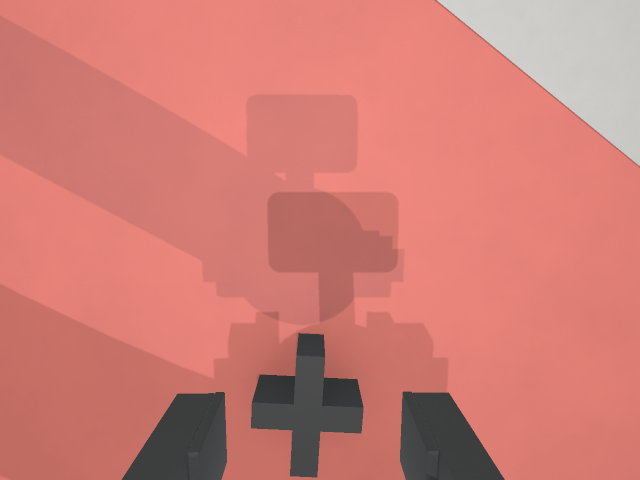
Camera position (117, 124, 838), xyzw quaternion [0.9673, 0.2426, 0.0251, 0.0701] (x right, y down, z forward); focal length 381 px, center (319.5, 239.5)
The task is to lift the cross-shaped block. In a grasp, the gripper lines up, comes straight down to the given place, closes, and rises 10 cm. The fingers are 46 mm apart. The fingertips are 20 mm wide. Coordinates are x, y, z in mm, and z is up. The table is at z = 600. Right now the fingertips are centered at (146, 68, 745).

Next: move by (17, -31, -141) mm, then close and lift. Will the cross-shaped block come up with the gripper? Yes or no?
Yes

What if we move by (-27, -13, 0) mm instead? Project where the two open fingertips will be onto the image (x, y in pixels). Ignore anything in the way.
(110, 422) and (286, 421)

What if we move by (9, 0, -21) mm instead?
(268, 397) and (411, 397)
